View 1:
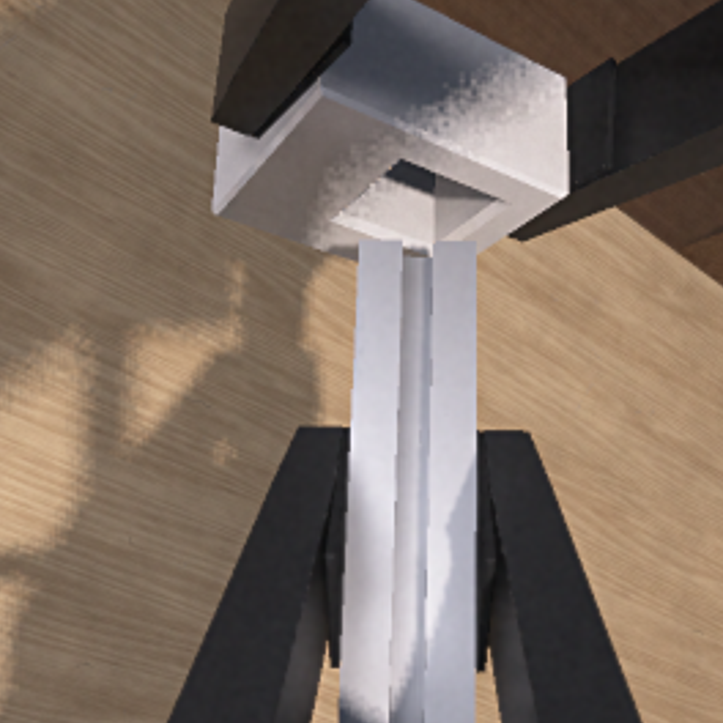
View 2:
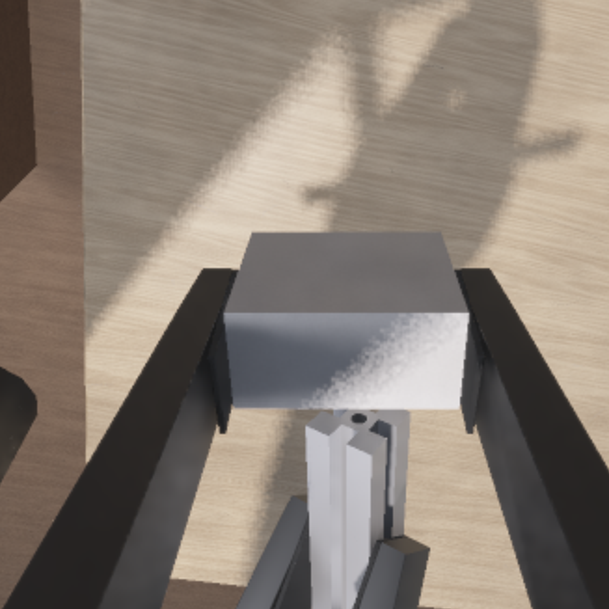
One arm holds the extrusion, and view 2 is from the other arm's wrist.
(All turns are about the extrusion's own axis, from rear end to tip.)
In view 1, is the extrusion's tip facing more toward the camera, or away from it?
Away

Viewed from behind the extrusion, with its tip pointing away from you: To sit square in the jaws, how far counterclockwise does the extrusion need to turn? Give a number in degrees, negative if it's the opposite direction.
0
